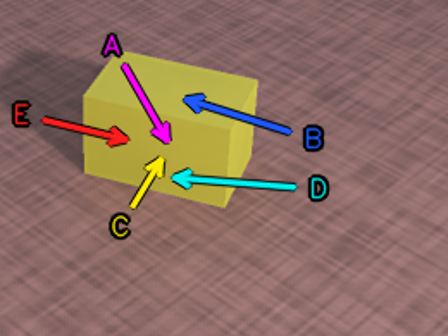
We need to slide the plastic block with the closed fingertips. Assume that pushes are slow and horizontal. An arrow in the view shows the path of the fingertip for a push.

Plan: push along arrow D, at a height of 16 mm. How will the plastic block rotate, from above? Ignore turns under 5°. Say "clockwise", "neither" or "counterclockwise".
clockwise
